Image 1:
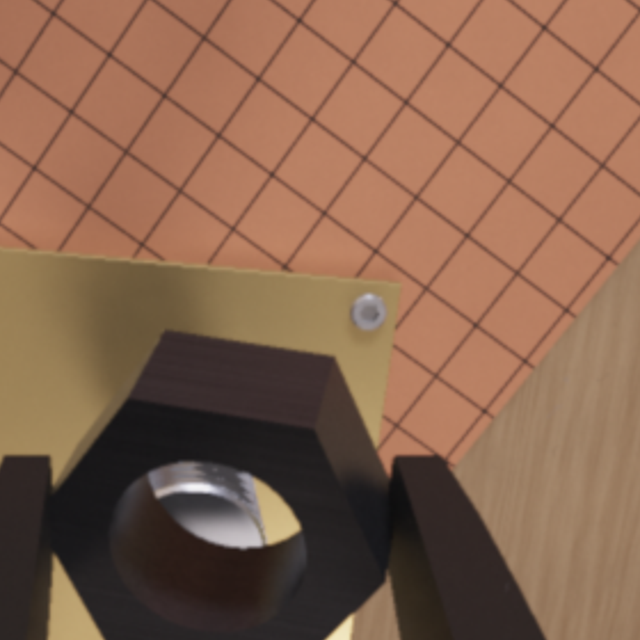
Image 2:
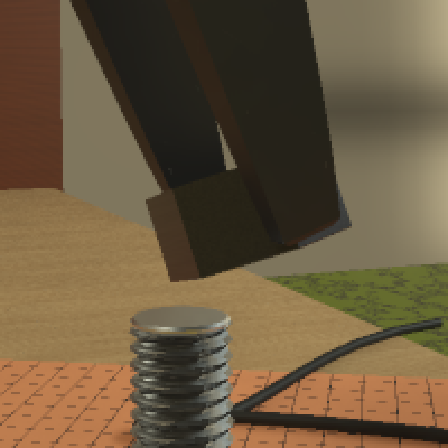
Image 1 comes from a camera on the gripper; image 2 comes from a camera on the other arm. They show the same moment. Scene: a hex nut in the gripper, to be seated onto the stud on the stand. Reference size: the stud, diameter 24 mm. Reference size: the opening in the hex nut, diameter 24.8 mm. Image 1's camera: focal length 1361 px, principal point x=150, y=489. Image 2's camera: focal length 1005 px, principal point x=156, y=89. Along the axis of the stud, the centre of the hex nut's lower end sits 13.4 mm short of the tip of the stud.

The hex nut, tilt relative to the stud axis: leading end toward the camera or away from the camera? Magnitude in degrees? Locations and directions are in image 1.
toward, 11 degrees
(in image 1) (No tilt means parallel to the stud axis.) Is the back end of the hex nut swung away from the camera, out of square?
Yes
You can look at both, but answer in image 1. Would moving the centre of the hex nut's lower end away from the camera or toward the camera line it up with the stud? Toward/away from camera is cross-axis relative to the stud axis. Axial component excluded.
away
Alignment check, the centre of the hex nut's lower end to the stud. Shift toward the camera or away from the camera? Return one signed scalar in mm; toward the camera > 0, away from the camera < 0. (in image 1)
-17.1
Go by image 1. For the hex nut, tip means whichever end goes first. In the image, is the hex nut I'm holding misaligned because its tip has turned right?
Yes
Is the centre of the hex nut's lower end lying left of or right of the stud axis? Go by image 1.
right
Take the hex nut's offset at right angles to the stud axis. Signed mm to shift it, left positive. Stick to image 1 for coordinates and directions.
7.9 mm
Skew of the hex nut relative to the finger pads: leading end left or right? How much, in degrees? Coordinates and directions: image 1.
right, 13 degrees
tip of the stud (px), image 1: x=191, y=558
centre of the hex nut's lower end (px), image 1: x=235, y=469
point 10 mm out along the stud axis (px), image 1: x=193, y=583
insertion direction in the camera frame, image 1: [0.00, -0.31, 0.95]
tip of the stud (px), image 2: x=180, y=316
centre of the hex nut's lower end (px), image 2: x=260, y=255
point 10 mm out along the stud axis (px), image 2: x=179, y=272
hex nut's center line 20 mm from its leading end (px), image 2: x=233, y=173
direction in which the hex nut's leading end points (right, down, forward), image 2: [0.30, 0.94, -0.13]
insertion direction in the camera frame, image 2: [0.02, 1.00, 0.00]
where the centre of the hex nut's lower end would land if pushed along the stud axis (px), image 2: x=261, y=313
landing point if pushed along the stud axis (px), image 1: x=230, y=442
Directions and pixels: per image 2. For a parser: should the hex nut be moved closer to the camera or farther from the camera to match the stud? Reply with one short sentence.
It should be moved closer to the camera.
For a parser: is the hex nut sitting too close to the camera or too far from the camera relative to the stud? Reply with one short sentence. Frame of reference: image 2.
It is too far from the camera.
